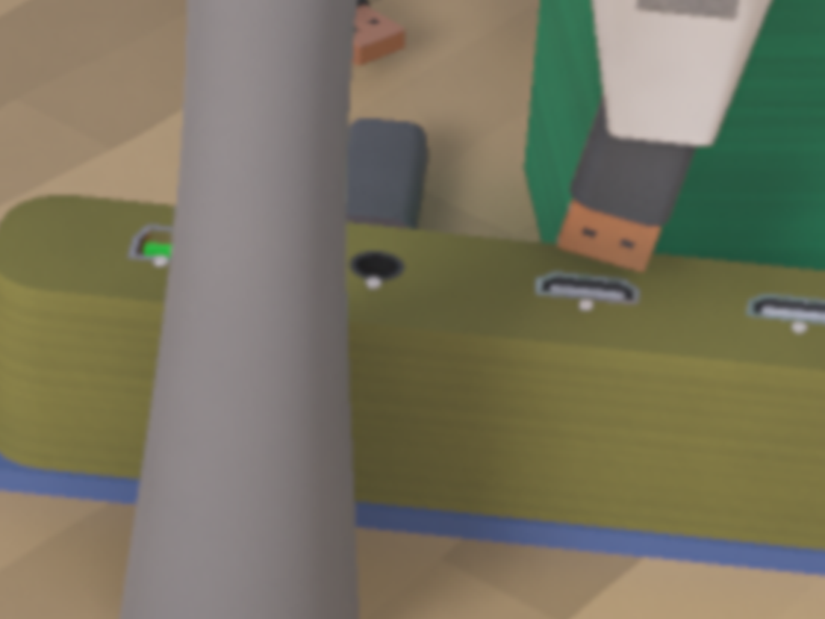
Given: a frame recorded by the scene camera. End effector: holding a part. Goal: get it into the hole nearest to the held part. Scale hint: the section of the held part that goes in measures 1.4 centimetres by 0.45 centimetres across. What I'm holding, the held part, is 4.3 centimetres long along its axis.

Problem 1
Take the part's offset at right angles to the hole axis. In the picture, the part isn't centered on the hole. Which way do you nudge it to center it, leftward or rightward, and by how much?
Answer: Leftward, 1.4 mm
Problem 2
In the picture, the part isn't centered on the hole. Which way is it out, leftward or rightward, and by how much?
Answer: Rightward, 1.4 mm
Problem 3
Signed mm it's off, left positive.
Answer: -1.4 mm
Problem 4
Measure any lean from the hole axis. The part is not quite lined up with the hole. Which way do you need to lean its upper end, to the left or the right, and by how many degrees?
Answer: To the left, 12°
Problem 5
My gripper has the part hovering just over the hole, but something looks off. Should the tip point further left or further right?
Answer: Further right.
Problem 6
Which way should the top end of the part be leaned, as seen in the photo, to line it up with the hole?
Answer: Left
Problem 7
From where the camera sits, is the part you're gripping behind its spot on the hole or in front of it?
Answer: Behind
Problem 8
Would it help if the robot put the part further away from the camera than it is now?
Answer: No
